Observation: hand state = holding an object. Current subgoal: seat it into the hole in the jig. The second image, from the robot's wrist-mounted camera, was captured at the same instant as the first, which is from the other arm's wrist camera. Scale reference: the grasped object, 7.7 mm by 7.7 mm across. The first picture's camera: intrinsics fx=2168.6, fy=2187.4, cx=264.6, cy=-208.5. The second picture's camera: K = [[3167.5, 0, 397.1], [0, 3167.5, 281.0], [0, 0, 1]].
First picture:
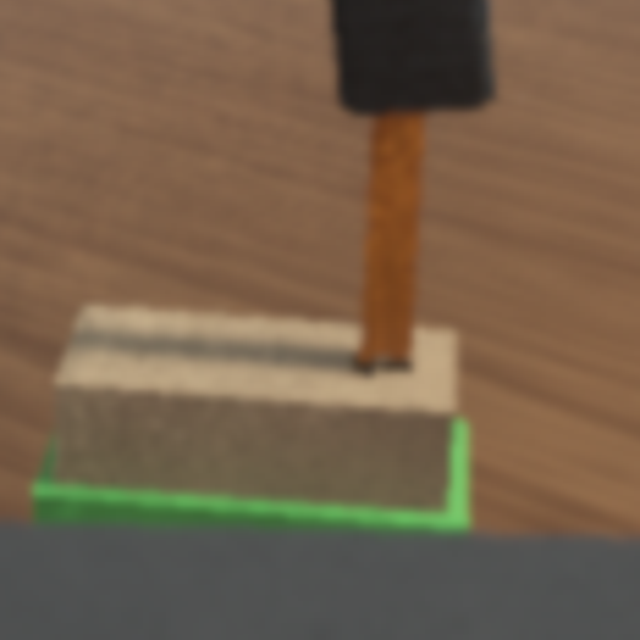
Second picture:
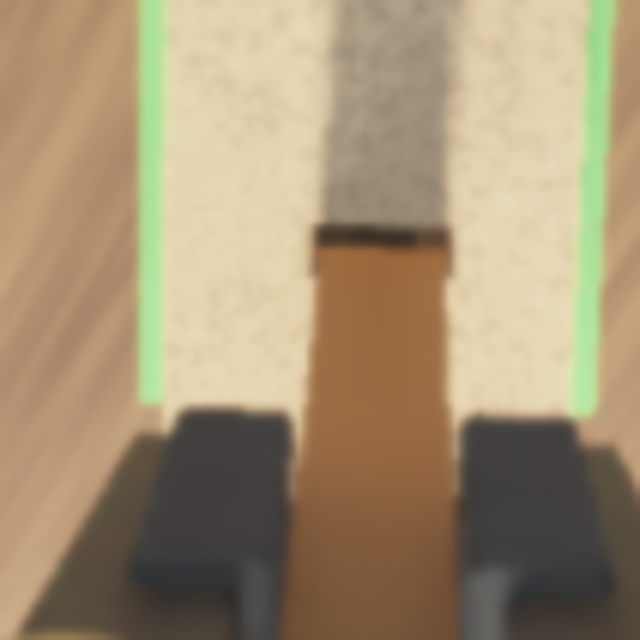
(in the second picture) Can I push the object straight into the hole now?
Yes. It's lined up and straight, so push it straight in.
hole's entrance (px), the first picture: (382, 363)
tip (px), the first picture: (385, 351)
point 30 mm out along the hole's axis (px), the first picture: (393, 169)
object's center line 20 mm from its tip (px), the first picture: (392, 223)
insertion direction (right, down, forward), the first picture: [-0.04, 0.98, 0.21]
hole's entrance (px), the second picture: (381, 294)
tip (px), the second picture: (380, 309)
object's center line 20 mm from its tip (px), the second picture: (377, 425)
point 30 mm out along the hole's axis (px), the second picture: (377, 474)
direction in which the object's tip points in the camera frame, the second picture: [0.00, -0.31, 0.95]
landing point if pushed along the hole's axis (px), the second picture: (381, 300)
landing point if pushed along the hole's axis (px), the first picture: (385, 363)

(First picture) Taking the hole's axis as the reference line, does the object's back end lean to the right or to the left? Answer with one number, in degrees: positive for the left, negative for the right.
0
